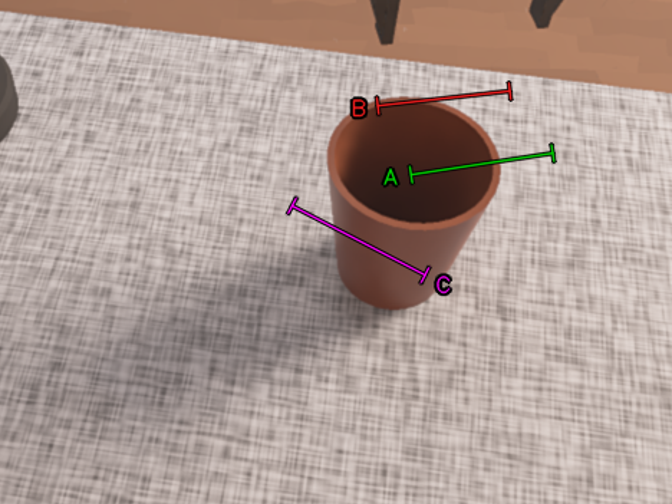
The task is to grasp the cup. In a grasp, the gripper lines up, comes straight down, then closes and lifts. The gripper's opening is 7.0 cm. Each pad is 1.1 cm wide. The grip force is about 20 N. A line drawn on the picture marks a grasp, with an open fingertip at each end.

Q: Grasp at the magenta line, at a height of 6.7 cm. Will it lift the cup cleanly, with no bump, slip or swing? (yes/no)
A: no
